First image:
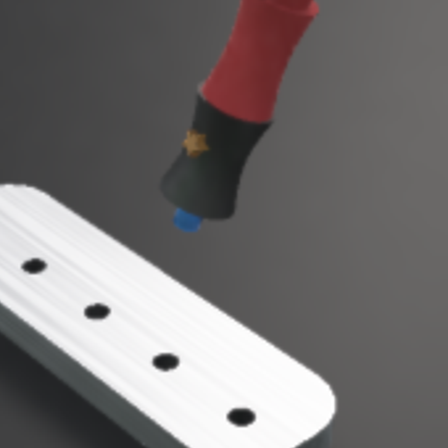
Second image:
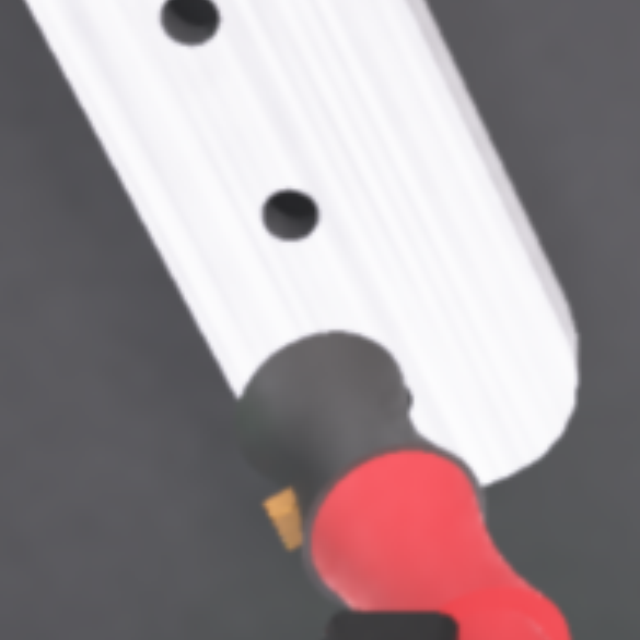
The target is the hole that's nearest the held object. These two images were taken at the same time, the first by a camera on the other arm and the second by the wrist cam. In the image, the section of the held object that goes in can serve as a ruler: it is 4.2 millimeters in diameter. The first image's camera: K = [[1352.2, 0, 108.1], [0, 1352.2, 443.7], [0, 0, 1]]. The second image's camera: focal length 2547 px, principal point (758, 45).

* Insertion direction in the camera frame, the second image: [-0.08, -0.33, 0.94]

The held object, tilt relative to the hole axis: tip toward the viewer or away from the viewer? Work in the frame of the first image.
Toward

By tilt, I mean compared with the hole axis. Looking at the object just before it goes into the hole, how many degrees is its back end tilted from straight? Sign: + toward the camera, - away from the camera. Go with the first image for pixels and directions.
-5°
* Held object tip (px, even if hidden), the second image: (301, 376)
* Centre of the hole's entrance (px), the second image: (290, 215)
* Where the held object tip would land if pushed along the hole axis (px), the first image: (186, 360)
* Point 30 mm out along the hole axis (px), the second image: (248, 383)

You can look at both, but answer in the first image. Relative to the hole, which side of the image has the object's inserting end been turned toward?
Left

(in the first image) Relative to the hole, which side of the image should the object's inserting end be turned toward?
Right
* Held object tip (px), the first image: (185, 224)

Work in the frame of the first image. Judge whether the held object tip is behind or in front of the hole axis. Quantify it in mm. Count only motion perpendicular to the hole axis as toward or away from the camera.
0 mm

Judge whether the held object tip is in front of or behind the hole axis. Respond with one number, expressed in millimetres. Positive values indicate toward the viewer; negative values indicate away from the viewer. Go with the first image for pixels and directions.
0
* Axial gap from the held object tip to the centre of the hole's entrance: 27 mm
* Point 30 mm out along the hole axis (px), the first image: (162, 212)
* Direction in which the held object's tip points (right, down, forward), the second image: [-0.43, -0.34, 0.83]
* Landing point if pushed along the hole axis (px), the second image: (332, 223)
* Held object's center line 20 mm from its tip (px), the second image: (387, 515)
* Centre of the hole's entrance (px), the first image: (165, 361)
